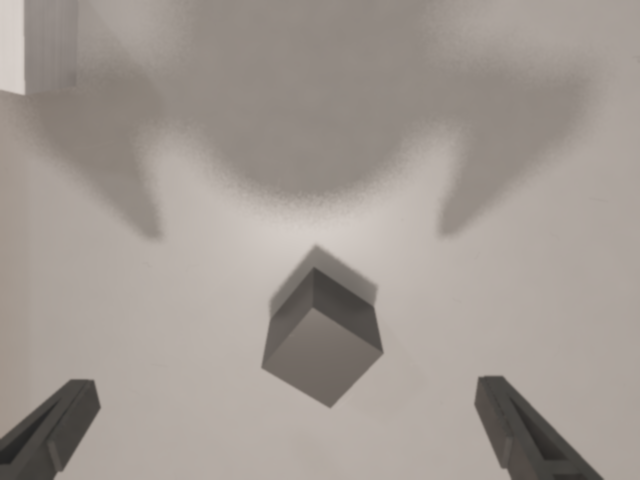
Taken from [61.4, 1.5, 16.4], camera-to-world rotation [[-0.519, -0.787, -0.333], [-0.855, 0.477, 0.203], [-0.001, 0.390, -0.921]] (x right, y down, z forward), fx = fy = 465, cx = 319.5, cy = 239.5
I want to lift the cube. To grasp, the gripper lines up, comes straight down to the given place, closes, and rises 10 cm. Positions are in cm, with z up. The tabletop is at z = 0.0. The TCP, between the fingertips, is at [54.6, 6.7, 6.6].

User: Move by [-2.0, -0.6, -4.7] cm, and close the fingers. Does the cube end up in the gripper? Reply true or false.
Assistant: true

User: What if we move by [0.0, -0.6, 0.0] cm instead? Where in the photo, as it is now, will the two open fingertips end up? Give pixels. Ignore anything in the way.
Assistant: [116, 383] and [497, 380]

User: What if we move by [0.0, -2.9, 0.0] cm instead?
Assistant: [183, 347] and [579, 343]

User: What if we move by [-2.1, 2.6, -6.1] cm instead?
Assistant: [150, 351] and [393, 348]

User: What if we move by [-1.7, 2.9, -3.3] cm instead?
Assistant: [111, 393] and [392, 390]

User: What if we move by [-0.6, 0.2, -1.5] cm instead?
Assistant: [128, 374] and [463, 371]

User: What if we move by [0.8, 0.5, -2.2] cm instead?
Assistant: [100, 333] and [428, 330]
